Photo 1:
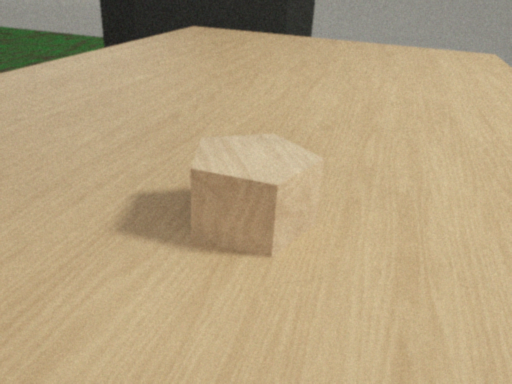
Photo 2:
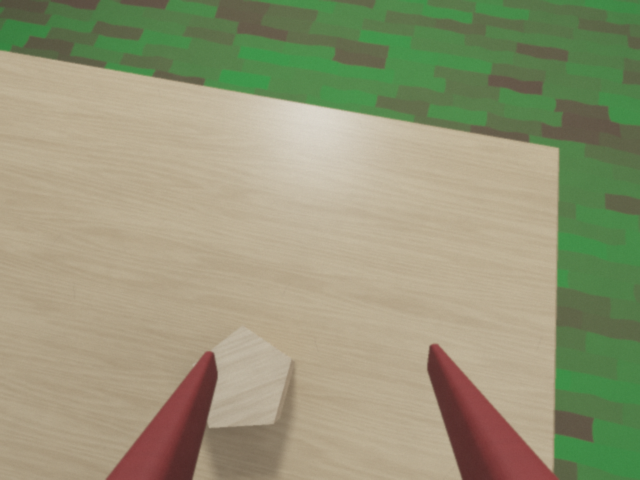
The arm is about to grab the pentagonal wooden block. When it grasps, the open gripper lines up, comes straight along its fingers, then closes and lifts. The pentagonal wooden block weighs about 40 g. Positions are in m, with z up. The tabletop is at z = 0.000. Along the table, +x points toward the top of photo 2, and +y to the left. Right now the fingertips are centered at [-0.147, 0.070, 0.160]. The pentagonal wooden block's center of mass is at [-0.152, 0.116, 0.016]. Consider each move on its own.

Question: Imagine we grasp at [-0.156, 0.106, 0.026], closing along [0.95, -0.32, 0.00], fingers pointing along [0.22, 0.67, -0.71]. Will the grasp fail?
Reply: No.

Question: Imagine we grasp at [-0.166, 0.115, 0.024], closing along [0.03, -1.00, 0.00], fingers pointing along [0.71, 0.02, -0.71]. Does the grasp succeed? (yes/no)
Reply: yes

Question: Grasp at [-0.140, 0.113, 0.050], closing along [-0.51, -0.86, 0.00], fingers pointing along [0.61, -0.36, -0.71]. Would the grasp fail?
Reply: Yes.

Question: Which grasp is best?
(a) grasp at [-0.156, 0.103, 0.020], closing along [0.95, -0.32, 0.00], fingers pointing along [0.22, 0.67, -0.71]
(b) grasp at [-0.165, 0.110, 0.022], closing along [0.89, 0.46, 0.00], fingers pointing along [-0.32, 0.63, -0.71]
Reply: (a)

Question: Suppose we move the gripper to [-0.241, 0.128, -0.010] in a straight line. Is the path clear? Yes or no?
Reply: No

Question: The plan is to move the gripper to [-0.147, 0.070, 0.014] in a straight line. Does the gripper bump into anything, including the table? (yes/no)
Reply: yes

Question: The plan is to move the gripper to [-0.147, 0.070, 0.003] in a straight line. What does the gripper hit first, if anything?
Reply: The pentagonal wooden block
